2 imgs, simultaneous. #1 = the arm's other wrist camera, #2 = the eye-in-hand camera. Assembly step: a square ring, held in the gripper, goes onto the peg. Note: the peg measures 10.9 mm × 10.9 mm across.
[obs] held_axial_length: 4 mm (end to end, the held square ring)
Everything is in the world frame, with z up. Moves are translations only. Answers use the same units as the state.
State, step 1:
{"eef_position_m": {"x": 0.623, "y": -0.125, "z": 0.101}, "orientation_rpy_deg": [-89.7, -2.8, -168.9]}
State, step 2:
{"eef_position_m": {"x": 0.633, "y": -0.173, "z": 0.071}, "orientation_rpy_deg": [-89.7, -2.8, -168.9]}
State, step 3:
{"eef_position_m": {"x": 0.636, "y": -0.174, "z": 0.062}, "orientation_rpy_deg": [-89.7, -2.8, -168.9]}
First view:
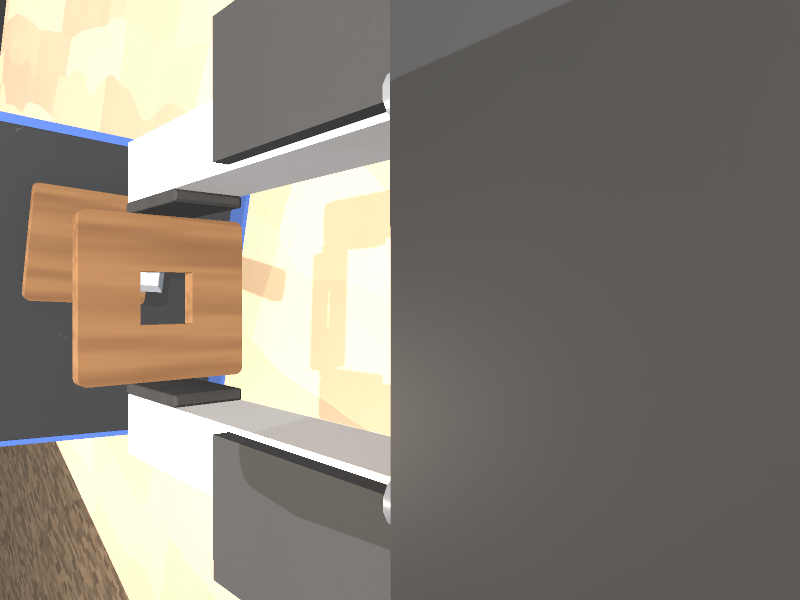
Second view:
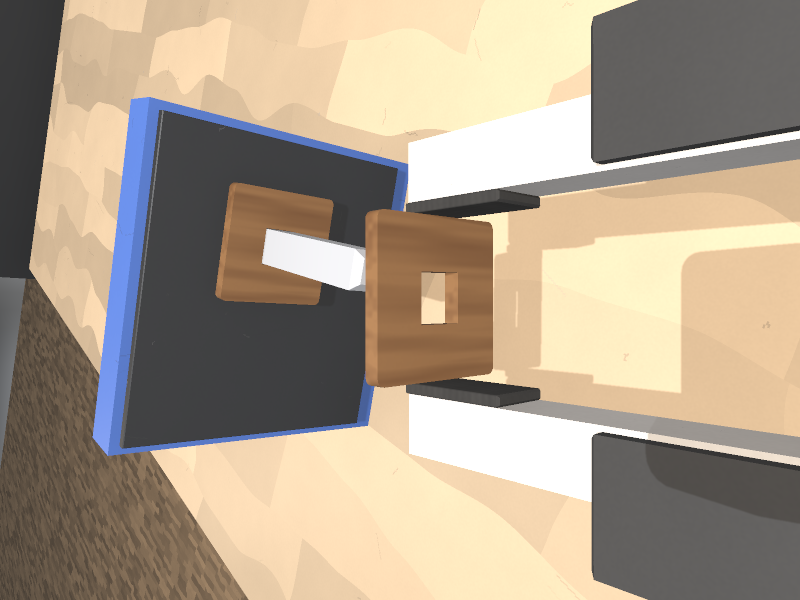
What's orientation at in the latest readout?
[-89.7, -2.8, -168.9]

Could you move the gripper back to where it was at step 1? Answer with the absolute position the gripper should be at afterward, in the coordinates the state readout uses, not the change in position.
{"x": 0.623, "y": -0.125, "z": 0.101}
